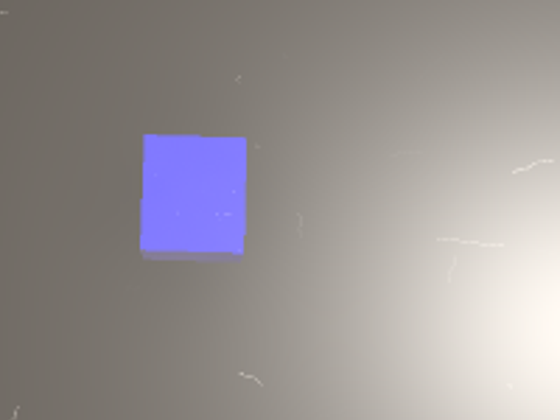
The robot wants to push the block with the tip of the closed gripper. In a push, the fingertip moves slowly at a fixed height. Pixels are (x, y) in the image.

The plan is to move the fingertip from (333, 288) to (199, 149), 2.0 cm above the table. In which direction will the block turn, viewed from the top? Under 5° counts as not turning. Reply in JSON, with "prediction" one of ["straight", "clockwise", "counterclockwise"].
{"prediction": "counterclockwise"}
